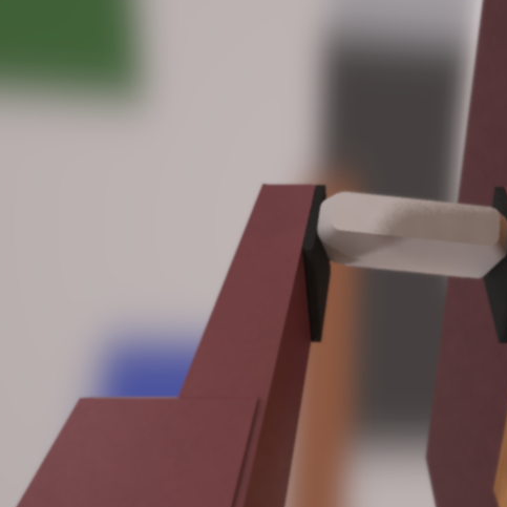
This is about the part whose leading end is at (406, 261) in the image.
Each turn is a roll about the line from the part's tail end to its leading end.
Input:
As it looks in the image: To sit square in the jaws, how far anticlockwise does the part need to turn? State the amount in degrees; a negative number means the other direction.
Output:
+6
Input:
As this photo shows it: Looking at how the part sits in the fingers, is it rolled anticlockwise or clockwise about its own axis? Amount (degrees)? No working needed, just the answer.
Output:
clockwise, 6 deg
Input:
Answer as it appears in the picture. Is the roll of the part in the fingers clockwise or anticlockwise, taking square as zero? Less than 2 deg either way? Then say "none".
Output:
clockwise
